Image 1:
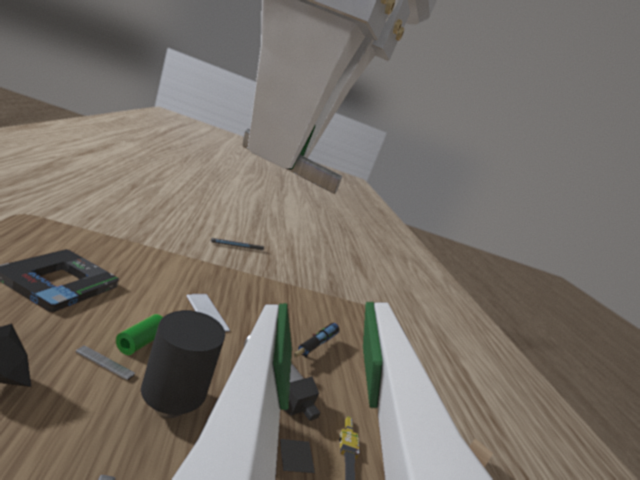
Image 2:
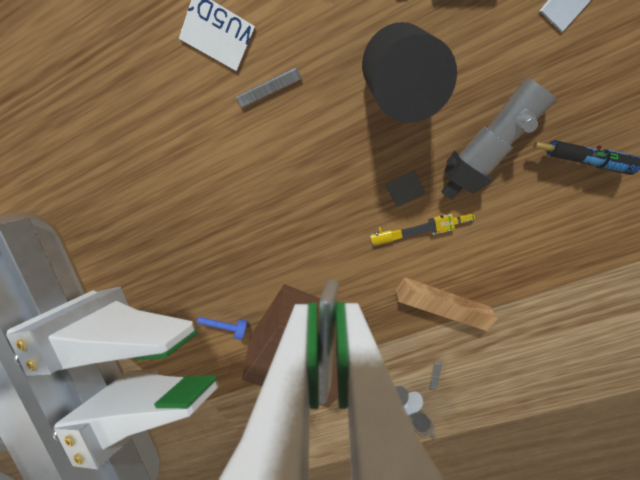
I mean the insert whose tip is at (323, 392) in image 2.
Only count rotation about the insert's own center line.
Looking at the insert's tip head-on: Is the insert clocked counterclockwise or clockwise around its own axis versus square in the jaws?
counterclockwise
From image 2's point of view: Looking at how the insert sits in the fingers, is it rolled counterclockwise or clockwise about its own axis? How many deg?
clockwise, 15 degrees
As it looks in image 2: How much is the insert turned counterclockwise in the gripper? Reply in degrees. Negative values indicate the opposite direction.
-15
